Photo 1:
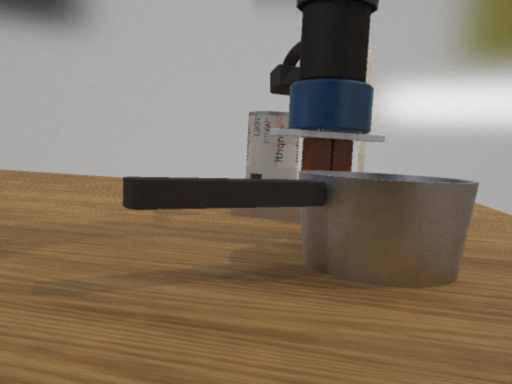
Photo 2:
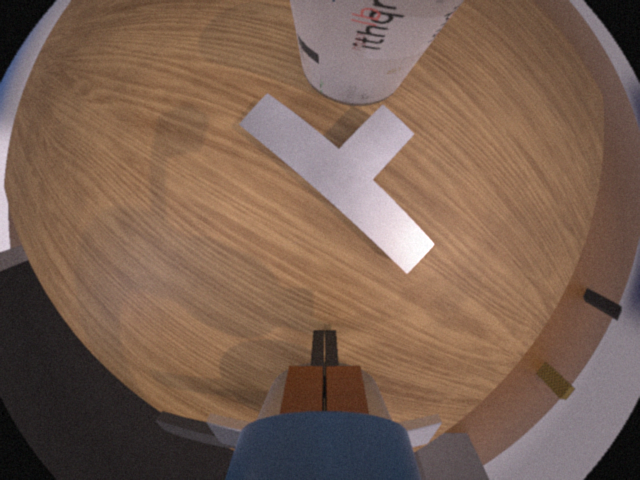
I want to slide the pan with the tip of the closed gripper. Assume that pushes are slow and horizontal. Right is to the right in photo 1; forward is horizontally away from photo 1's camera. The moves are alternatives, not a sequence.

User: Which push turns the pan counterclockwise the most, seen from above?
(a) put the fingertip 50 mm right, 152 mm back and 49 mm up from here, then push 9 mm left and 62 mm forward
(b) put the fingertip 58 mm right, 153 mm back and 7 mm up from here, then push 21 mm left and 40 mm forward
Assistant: (a)

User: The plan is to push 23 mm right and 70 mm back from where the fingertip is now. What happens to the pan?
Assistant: It slides, and turns clockwise by about 10° (seen from above).

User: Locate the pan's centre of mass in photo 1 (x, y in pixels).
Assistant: (370, 229)
